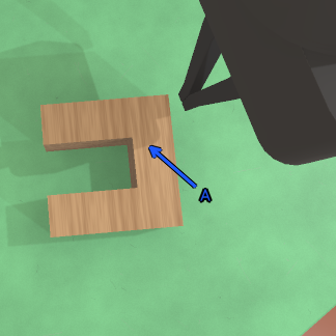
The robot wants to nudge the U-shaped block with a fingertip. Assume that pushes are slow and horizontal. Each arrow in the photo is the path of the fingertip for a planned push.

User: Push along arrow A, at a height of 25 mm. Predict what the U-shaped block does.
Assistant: It slides, and turns counterclockwise by about 15° (seen from above).
